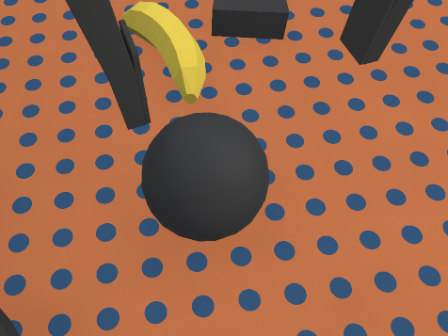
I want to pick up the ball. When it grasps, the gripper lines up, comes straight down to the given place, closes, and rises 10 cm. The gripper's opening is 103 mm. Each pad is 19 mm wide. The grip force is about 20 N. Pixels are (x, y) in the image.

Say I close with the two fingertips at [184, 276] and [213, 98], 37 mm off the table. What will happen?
It's held firmly, and lifts cleanly.
